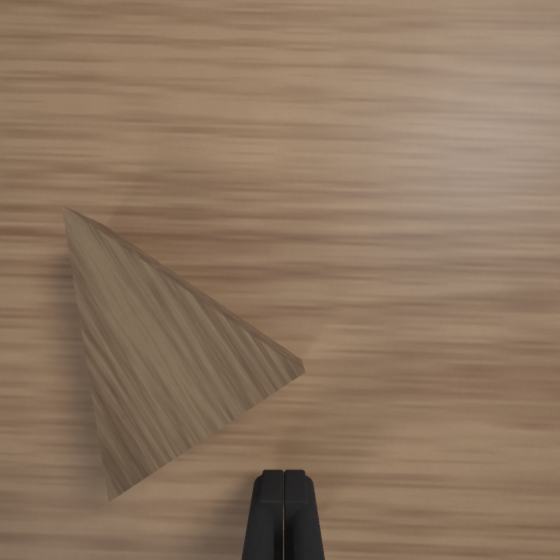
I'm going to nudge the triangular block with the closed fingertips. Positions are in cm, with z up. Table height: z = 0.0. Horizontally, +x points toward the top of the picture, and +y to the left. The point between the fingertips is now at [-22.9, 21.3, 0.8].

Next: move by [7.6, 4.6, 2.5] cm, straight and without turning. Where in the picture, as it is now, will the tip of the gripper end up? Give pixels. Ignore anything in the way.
[107, 253]

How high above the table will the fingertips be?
3.3 cm

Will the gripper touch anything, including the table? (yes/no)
yes
